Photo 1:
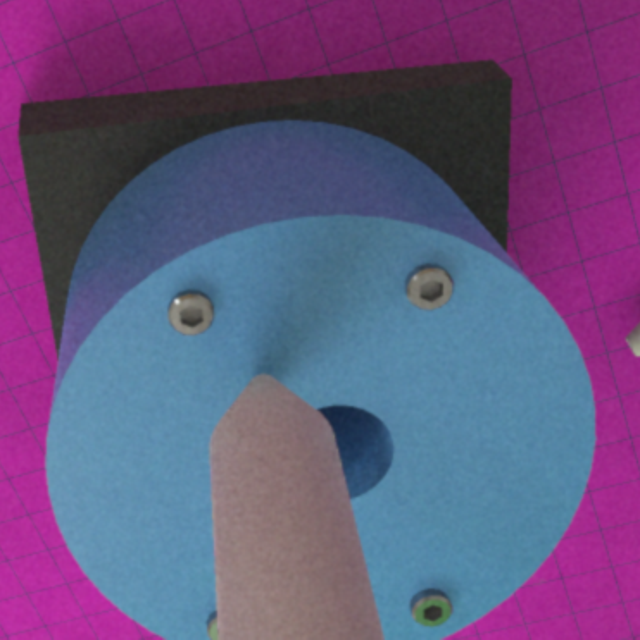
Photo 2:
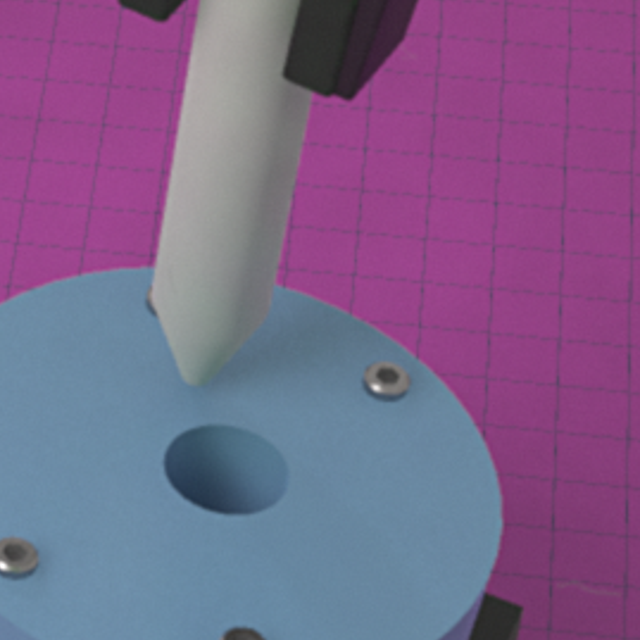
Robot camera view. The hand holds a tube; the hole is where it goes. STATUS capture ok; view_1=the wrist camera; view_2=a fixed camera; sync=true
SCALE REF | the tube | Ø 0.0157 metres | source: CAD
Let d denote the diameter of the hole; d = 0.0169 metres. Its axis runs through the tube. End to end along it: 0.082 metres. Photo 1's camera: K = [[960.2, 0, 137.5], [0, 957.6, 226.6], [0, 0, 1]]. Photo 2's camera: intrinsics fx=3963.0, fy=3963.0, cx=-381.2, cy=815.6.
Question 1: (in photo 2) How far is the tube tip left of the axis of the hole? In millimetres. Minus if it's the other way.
+6.9
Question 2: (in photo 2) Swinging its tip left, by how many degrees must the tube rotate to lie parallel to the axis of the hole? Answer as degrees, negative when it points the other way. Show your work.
Tip at (196, 375)
50 mm back along its center line: (249, 86)
If it were straight, that would be at (266, 87)
The difference has a component of 17.3 px left
At about 8.03 px/mm, that's 17.3 / 8.03 = 2.2 mm
Its rear end leans asin(2.2 / 50) = 3° that way, so its tip points right
Answer: +3
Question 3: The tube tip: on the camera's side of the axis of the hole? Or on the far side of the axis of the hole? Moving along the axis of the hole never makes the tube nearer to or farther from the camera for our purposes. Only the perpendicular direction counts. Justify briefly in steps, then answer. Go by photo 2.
Photo 2: tip at (196, 375), hole at (226, 469)
Photo 1: tip at (263, 386), hole at (335, 454)
Let g be the gap along the axis, d the offset away from photo 2's camera, and s the offset to the right in photo 2
s ≈ -6.9 mm
In photo 2 it looks 11.2 mm out along the axis: 0.72 g + 0.69 d + 0.01 s = 11.2
In photo 1 it looks -11.3 mm out along the axis: 0.61 g - 0.79 d + 0.01 s = -11.3
Solving: g = 1.2 mm, d = 15.1 mm
Answer: far side
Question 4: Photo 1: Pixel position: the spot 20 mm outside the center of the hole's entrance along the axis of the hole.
(365, 550)
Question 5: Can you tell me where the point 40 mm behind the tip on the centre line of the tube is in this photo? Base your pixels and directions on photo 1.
(295, 607)
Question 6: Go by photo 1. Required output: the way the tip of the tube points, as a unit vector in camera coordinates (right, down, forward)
[0.04, -0.40, 0.91]
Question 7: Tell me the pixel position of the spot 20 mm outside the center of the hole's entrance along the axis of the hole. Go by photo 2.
(254, 360)
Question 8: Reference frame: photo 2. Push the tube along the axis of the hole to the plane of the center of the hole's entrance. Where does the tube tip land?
(195, 382)
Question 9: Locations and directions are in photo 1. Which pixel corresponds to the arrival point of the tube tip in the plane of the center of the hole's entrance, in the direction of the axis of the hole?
(262, 381)
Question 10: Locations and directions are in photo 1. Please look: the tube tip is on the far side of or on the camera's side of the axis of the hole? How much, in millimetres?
camera's side, 14.9 mm
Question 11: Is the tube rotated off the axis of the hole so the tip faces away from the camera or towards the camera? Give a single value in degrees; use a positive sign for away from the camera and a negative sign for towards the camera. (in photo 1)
0
